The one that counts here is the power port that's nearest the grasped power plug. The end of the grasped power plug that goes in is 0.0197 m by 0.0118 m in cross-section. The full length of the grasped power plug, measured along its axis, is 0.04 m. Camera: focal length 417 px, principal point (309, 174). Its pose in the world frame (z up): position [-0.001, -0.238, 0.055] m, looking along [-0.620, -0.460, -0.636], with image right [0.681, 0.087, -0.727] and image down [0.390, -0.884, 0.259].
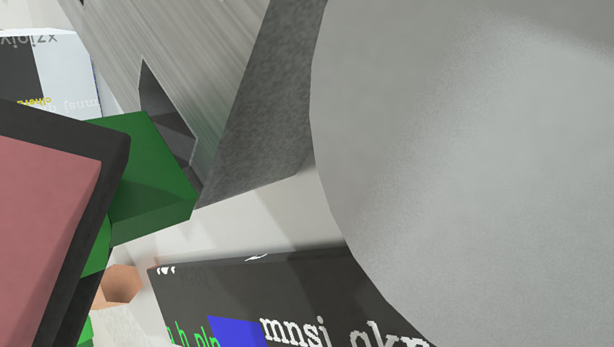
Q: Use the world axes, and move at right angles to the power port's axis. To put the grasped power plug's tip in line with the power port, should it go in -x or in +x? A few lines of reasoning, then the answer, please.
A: Move down in the image ≈ -8.9 mm, along [0.44, -0.90, 0.00]
Move away from the camera ≈ 0.6 mm, along [-0.90, -0.44, 0.00]
x: -8.9 × 0.44 + 0.6 × -0.9 = -4.5 mm
=> -x
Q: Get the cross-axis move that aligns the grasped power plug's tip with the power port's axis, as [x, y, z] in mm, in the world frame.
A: [-4.5, 7.7, 0.0]
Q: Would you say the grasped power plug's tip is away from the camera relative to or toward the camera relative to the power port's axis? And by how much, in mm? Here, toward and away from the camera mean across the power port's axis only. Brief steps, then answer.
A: Tip at (166, 172), power port at (163, 121)
Gap along the axis ≈ 2.3 mm
Pushed straight in, it lands at (177, 169)
Its miss has a component of 1.5 px toward the camera
Scale that way ≈ 2.26 px/mm
Offset = 1.5 / 2.26 = 0.7 mm
=> 0.7 mm toward
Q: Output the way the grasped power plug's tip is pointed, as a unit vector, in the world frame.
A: [0.00, 0.00, -1.00]
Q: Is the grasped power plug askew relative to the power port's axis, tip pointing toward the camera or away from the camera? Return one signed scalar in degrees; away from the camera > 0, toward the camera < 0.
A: 0
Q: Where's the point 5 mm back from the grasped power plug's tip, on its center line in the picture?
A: (138, 179)
